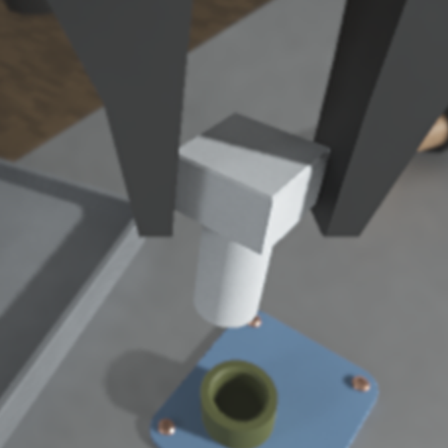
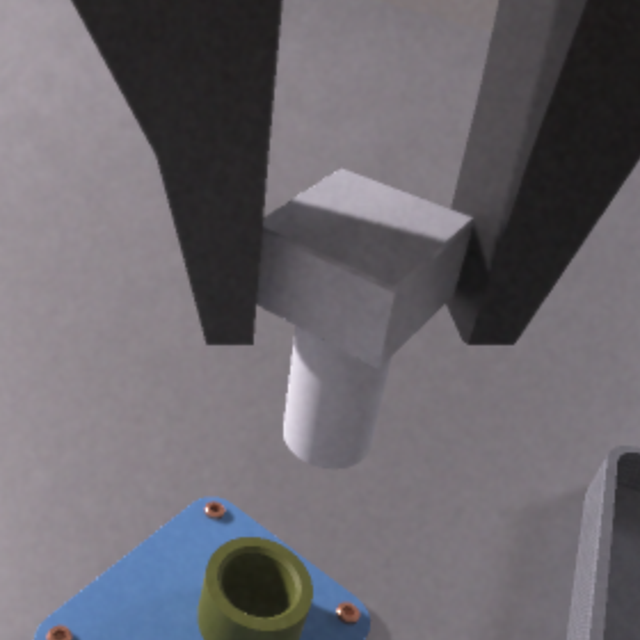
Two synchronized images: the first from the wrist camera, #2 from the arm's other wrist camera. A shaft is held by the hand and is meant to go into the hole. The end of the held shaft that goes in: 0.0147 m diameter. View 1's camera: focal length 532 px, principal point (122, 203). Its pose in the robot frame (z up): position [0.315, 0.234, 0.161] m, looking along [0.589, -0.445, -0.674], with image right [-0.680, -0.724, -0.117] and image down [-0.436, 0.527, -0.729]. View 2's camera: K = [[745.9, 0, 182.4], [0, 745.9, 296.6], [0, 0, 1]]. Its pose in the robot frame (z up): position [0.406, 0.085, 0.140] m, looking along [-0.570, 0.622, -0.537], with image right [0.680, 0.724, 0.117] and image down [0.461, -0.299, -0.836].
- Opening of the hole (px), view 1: (238, 393)
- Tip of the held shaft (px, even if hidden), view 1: (224, 308)
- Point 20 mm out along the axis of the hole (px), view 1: (241, 355)
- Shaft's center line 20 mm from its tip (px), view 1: (235, 245)
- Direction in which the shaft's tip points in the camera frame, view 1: [0.00, 0.79, 0.61]
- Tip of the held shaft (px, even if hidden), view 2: (325, 442)
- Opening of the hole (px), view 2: (259, 580)
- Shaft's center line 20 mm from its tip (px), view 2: (341, 354)
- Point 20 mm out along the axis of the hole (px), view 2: (277, 512)
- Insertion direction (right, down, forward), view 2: [-0.12, 0.84, 0.54]
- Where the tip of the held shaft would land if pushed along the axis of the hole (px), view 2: (281, 588)
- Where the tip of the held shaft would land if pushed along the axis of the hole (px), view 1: (222, 390)

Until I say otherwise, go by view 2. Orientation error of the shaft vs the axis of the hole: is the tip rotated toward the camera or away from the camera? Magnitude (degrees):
Away, 7°

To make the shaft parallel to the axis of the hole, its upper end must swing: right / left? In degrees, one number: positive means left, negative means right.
-5

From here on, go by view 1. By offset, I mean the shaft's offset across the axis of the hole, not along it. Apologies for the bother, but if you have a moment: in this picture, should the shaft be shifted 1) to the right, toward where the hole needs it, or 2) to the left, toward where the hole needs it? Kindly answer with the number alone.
1

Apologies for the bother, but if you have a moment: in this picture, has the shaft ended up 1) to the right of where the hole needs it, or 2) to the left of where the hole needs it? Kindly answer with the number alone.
2
